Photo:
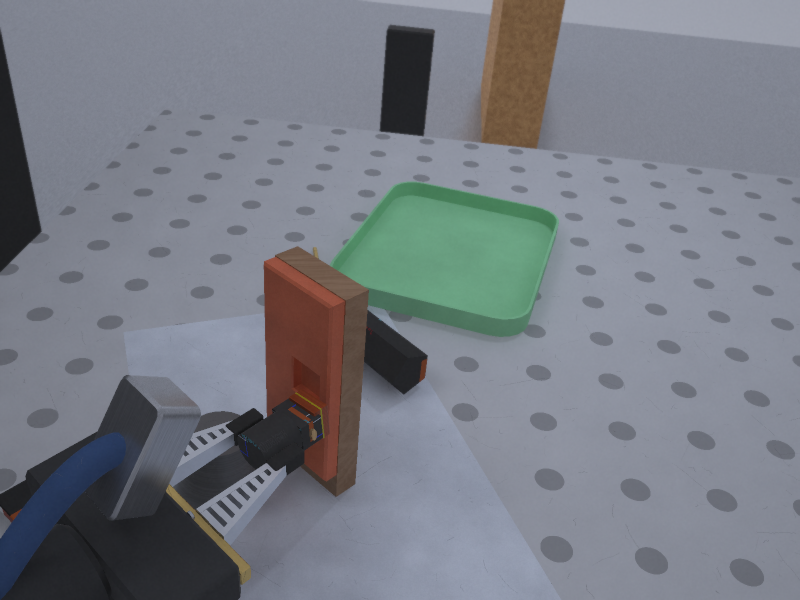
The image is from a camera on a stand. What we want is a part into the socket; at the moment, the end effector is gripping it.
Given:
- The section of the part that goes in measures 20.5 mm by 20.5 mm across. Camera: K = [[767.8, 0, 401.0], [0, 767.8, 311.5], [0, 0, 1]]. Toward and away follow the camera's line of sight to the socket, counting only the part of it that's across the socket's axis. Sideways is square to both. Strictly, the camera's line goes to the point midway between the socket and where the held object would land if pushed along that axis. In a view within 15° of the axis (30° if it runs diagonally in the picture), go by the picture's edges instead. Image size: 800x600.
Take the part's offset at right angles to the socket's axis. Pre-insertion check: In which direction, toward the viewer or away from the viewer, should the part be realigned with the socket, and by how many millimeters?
Away from the viewer, 10.8 mm
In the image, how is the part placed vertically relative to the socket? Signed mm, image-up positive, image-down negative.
-16.7 mm
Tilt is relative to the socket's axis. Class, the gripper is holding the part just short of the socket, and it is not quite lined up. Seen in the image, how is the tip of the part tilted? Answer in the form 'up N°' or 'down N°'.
up 3°
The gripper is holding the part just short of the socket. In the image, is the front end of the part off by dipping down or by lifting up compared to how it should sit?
up
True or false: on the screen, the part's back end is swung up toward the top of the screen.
False
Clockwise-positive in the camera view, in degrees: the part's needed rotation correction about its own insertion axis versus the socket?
5°
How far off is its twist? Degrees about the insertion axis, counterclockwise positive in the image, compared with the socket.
+5
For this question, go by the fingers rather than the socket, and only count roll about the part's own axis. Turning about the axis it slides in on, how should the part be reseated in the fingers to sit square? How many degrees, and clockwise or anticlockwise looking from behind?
8 degrees clockwise
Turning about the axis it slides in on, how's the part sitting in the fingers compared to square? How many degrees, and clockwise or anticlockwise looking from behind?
8 degrees anticlockwise
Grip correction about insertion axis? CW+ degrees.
+8°
